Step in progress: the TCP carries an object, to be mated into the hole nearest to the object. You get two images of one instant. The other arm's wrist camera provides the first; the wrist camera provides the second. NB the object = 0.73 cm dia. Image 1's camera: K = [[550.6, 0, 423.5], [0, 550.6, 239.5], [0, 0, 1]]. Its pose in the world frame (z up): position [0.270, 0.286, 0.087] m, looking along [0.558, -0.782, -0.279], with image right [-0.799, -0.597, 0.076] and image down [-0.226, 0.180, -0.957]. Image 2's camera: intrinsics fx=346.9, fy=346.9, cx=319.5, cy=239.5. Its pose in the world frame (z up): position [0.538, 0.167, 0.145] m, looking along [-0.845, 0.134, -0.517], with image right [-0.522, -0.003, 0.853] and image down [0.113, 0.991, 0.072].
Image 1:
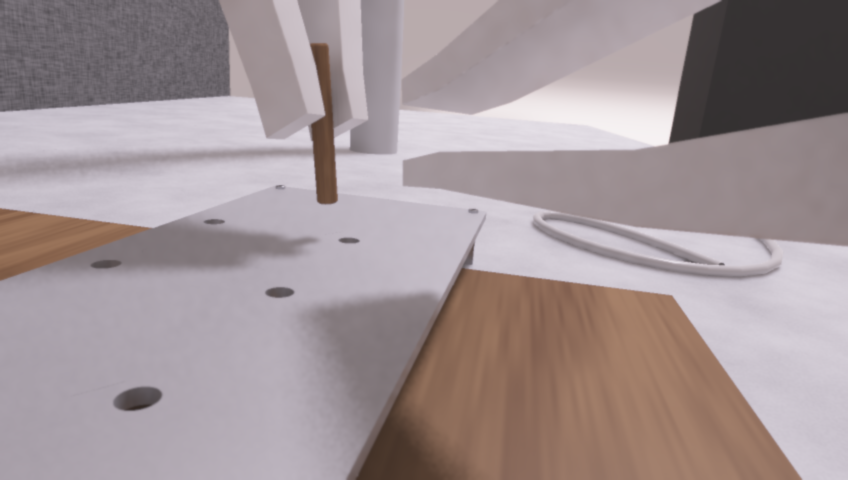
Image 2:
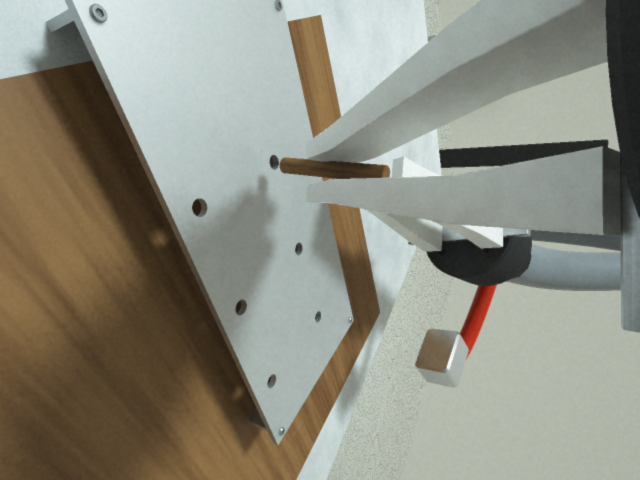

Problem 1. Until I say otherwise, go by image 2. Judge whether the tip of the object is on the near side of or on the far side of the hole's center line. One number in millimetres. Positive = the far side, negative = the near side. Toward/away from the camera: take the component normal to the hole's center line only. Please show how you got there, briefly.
Image 2: tip at [283, 165], hole at [274, 162]
Image 1: tip at [327, 202], hole at [349, 240]
Let g be the gap along the axis, d the offset away from image 2's camera, and s the offset downward in image 2
s ≈ 1.6 mm
In image 2 it looks 4.2 mm out along the axis: 0.78 g + 0.62 d = 4.2
In image 1 it looks 13.0 mm out along the axis: 0.96 g - 0.18 d - 0.23 s = 13.0
Solving: g = 12.3 mm, d = -8.7 mm
So: -8.7

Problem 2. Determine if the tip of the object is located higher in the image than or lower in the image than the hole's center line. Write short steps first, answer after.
Tip at [283, 165], hole at [274, 162]
Gap along the axis ≈ 12.3 mm
Pushed straight in, it lands at [263, 166]
Its miss has a component of 3.4 px toward the bottom of the picture
Scale that way ≈ 2.07 px/mm
Offset = 3.4 / 2.07 = 1.6 mm
So: lower

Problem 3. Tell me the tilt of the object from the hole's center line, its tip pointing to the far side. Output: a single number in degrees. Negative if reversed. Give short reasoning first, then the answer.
If it were straight, the object would be seen about 53° from end-on
It's seen about 51° from end-on
Its tail end leans 53 - 51 = 2° to the near side, so its tip points to the far side
So: +2

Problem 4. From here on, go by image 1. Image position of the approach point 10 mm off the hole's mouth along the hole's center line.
[350, 212]

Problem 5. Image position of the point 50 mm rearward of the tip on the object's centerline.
[317, 49]

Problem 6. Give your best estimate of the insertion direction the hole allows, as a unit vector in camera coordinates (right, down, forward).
[-0.08, 0.96, 0.28]

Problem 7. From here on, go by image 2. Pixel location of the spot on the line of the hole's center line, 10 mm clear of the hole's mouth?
[290, 161]

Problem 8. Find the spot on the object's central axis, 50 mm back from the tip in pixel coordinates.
[383, 174]

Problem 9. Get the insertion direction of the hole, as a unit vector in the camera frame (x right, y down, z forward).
[-0.85, -0.07, 0.52]

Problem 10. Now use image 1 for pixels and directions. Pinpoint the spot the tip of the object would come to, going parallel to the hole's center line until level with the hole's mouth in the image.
[326, 236]

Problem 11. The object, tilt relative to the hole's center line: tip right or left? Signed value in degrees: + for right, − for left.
+5

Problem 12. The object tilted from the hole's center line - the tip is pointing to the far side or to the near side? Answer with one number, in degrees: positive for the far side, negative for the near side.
+4

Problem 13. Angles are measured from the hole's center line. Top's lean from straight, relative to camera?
4° toward the camera.
